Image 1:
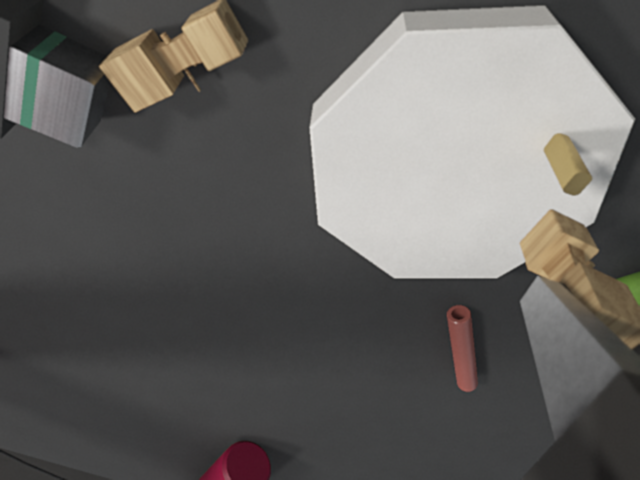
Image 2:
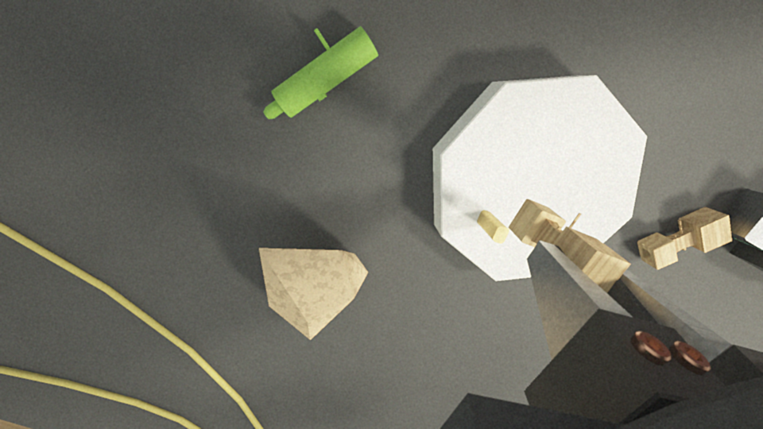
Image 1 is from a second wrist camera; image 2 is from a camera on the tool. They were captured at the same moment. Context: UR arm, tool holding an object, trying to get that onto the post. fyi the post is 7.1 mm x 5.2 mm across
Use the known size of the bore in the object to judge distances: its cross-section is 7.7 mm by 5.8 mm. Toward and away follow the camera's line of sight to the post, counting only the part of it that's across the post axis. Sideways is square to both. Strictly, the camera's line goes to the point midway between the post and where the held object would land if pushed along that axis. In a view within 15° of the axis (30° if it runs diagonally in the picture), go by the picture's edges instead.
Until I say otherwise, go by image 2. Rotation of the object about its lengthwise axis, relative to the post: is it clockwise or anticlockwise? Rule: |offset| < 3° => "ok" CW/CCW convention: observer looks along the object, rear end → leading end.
clockwise
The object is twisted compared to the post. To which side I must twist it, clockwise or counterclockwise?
Counterclockwise
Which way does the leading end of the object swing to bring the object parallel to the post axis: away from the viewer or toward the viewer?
away
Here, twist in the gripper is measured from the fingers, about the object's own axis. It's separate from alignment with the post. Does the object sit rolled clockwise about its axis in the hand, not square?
yes
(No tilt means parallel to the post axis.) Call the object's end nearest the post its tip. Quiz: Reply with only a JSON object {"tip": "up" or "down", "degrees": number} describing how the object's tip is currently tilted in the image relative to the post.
{"tip": "up", "degrees": 2.6}
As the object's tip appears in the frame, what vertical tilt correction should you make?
Tip tilted down
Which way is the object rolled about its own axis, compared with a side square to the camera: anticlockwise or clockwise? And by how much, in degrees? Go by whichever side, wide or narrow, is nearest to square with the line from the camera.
16.7° anticlockwise
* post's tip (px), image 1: (577, 184)
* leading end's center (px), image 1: (551, 234)
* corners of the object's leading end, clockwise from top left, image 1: (550, 207), (586, 224), (551, 259), (517, 243)
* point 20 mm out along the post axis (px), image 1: (605, 236)
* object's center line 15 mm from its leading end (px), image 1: (567, 270)
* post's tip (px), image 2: (501, 235)
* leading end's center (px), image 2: (528, 217)
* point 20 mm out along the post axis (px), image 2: (524, 258)
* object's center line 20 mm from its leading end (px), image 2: (559, 246)
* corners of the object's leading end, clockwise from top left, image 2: (526, 197), (549, 207), (530, 236), (506, 227)
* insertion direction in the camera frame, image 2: [-0.09, -0.35, 0.93]
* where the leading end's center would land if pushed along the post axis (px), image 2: (518, 209)
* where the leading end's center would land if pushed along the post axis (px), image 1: (542, 214)
